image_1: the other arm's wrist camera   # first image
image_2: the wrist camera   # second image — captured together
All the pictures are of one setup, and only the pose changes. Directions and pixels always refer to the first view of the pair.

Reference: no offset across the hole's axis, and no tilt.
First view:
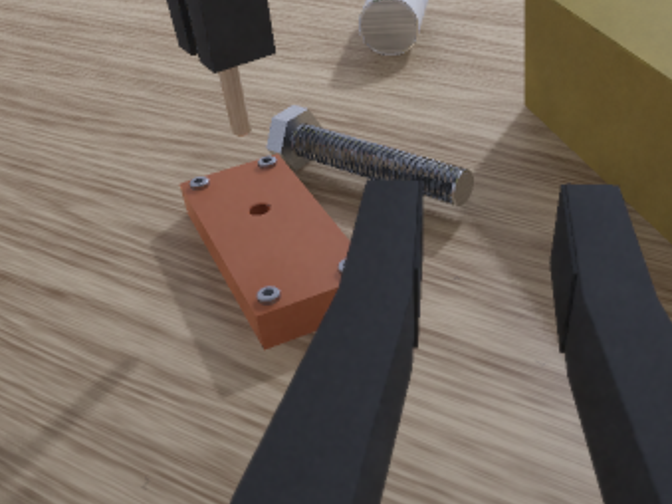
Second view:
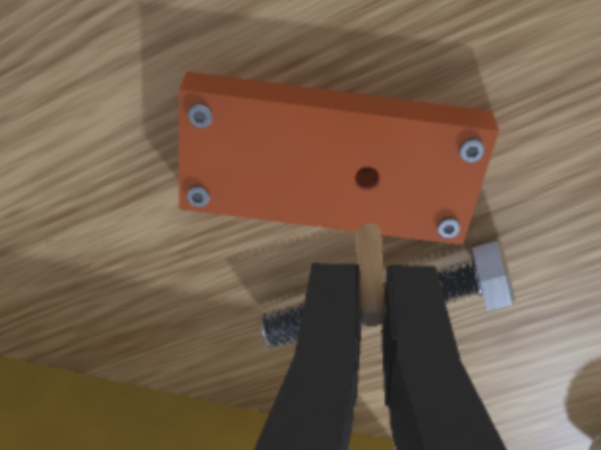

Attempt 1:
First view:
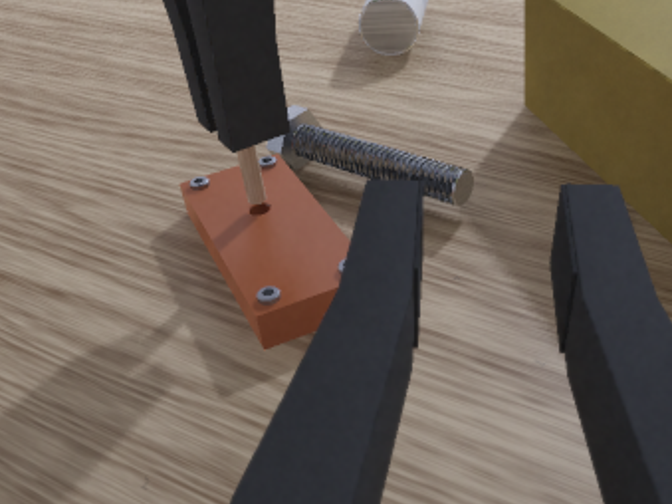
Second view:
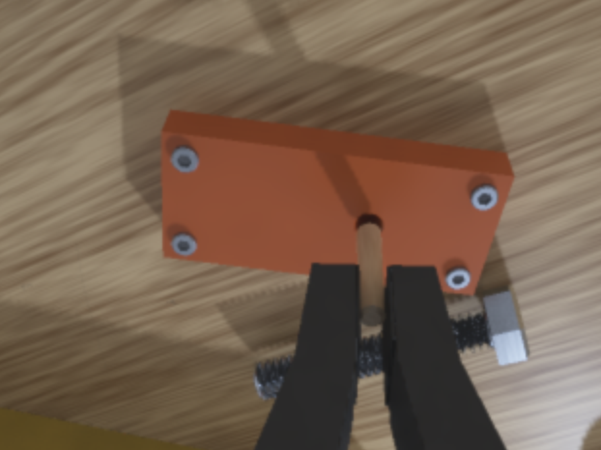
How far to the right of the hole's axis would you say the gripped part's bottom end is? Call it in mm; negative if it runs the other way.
0.0

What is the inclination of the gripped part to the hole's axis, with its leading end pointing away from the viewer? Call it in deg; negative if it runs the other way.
0

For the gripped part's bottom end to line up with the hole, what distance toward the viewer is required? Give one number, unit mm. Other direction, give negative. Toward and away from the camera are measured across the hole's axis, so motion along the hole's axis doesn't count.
0.0

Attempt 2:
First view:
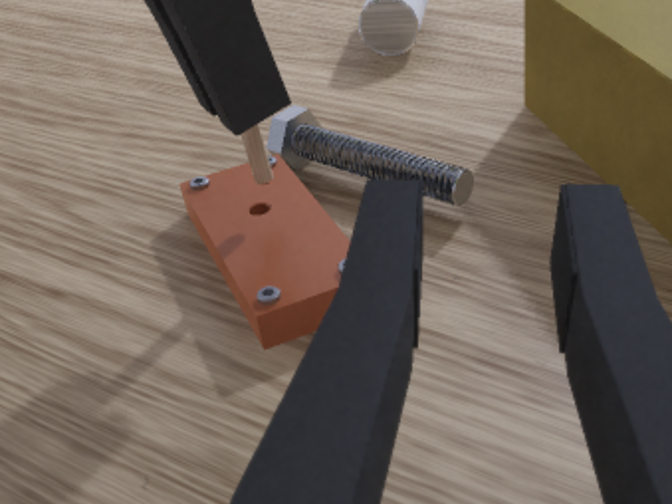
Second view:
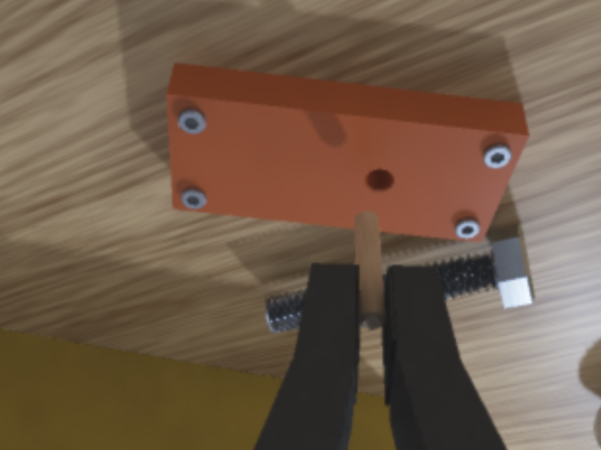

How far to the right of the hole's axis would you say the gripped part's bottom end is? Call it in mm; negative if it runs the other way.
3.3

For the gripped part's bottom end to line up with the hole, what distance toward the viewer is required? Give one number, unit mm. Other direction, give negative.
-1.9

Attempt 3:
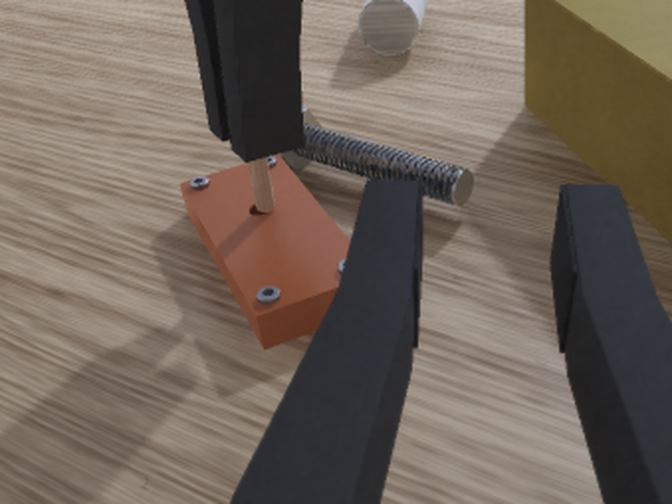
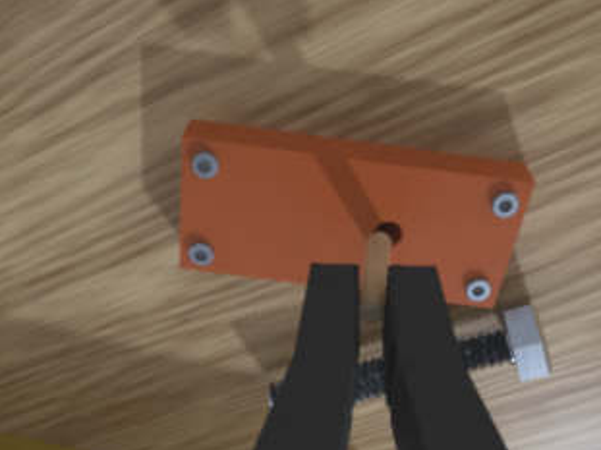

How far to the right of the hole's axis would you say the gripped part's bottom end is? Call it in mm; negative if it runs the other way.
2.1

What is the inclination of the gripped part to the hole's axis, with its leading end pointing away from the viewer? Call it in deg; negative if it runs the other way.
6

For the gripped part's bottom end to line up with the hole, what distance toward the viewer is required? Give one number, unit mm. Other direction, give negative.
-1.3

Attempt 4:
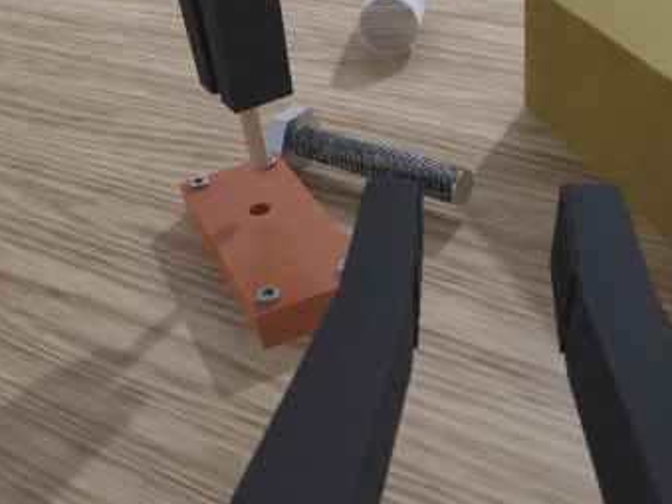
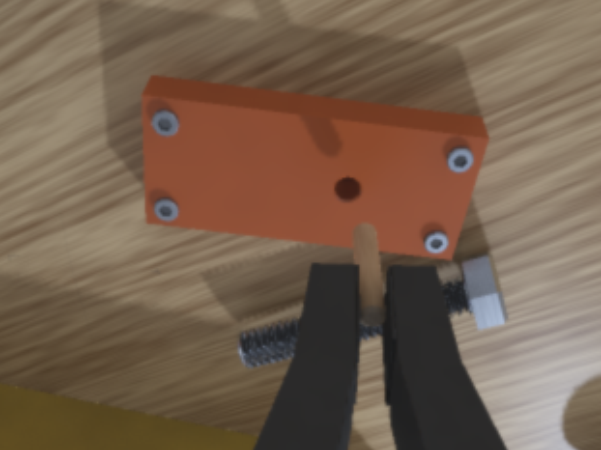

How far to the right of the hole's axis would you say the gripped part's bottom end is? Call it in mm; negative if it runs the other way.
3.2

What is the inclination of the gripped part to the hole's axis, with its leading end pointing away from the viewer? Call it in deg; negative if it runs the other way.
-2

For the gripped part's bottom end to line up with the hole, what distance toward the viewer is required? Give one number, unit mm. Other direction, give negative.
5.4
